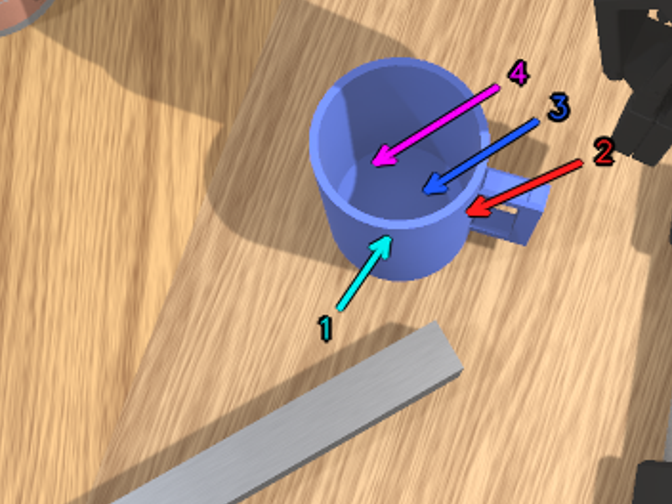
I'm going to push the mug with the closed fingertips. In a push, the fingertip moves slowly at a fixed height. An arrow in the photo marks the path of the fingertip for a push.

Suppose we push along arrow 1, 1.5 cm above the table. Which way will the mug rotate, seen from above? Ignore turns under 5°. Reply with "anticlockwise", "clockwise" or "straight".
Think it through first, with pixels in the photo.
The push goes from (340, 307) to (387, 239).
In the photo, it goes mostly up.
The center of mass is at (413, 189). Projected to the push's height, it's at (412, 204).
The push's line passes through the center of mass.
Pushing up, through the center of mass, slides it with almost no turn.
Answer: straight
